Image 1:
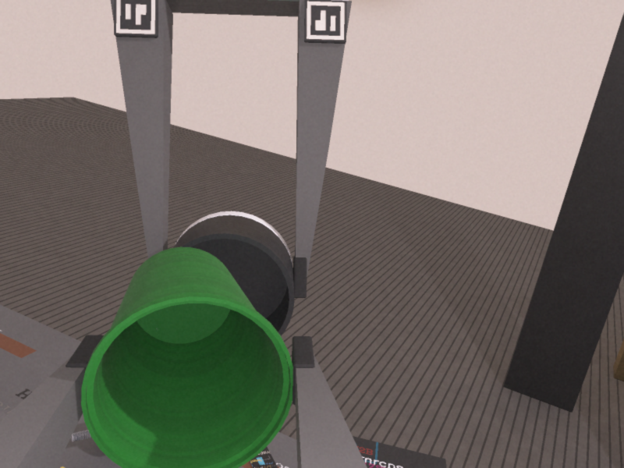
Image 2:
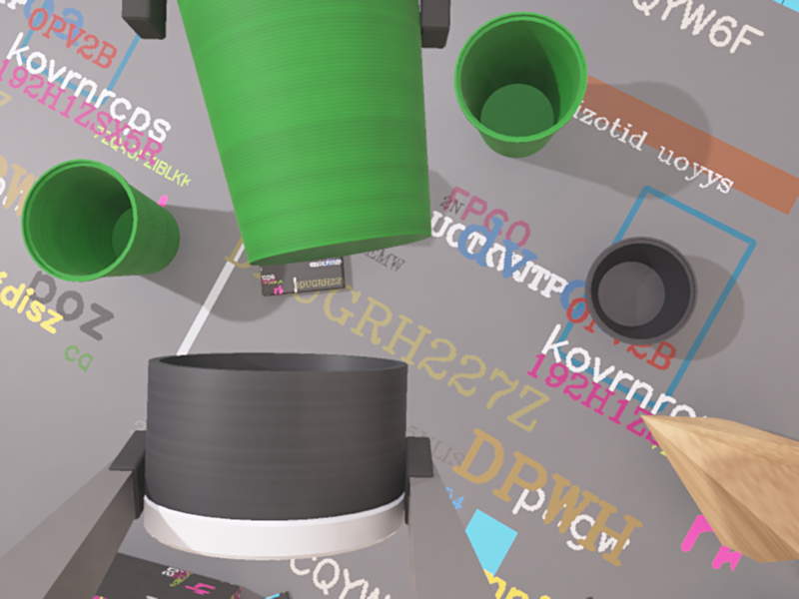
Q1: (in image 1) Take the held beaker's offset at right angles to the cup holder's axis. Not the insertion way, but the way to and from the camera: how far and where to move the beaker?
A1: 6 mm farther from the camera

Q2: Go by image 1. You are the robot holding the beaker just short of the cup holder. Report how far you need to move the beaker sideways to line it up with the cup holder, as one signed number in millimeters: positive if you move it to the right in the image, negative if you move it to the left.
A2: +15 mm

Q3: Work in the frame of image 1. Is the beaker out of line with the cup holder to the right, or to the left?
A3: left

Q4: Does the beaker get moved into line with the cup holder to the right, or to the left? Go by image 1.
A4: right

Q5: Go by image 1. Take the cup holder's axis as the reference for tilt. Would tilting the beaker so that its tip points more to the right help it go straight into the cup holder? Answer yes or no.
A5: yes
